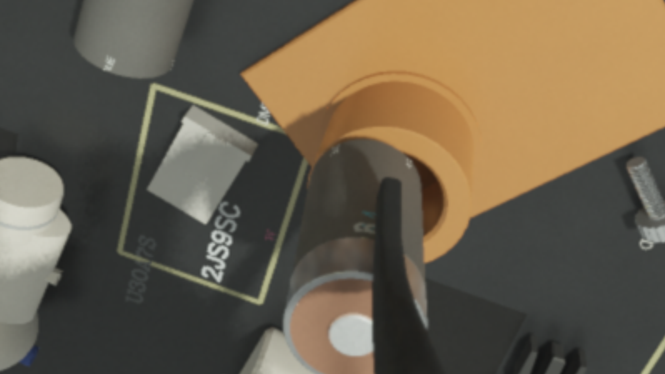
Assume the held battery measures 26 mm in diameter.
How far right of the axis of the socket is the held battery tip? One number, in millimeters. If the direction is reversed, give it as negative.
-5.9

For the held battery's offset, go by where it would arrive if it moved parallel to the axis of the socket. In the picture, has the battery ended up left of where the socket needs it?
Yes

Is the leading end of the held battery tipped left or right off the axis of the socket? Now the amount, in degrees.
left, 6°

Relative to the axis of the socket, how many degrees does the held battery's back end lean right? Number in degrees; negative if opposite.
6

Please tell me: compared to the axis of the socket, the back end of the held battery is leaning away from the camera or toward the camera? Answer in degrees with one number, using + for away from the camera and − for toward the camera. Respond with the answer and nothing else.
-2

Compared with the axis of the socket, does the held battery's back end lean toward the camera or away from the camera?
toward

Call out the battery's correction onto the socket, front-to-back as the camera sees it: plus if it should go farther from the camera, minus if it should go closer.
+3.9 mm

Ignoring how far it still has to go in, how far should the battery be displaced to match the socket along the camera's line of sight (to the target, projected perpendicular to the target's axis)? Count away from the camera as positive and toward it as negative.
+3.9 mm

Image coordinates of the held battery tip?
(364, 187)

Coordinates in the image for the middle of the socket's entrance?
(387, 200)

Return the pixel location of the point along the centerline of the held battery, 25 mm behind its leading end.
(360, 250)

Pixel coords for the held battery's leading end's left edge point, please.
(310, 176)

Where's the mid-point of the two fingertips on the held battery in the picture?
(370, 251)

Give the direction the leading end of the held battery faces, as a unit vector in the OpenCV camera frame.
[0.10, -0.42, 0.90]

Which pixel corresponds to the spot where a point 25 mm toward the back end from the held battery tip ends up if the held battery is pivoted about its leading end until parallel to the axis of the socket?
(347, 250)

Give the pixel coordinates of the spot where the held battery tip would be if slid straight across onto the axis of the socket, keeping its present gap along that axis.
(386, 207)
